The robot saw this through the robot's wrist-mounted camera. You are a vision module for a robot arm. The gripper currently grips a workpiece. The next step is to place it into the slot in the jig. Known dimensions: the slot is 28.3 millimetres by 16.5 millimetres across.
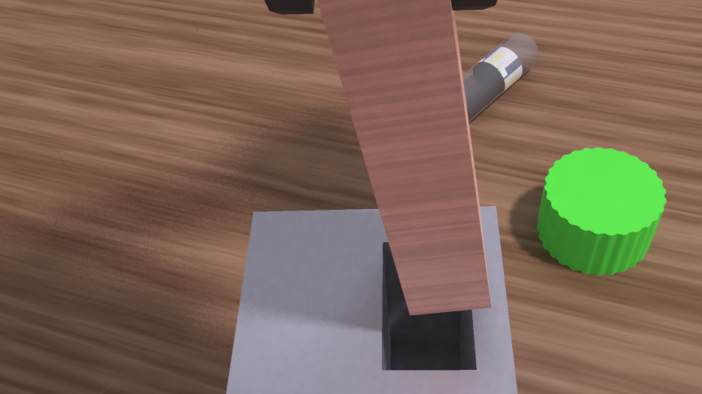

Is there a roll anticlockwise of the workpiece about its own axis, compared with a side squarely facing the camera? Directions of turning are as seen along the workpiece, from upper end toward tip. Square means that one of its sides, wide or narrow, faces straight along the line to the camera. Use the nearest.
no
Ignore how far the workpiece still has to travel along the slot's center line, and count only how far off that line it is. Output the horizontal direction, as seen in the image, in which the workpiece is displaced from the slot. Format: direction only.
right
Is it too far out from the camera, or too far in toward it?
Too far out from the camera, 5.7 mm.
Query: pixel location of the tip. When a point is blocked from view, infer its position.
x=446, y=252
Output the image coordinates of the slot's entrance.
x=426, y=301
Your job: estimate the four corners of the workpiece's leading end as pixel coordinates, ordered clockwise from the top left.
x=406, y=203, x=478, y=194, x=491, y=308, x=410, y=316
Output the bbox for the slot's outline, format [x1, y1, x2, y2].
[381, 240, 476, 370]
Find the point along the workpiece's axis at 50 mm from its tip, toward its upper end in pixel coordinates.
x=401, y=31
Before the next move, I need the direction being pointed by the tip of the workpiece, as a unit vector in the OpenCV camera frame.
[0.22, 0.62, 0.75]
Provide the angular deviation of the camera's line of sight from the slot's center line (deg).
32°
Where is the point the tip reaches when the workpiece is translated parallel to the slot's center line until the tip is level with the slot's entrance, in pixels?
x=445, y=277
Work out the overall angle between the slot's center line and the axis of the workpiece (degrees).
8°
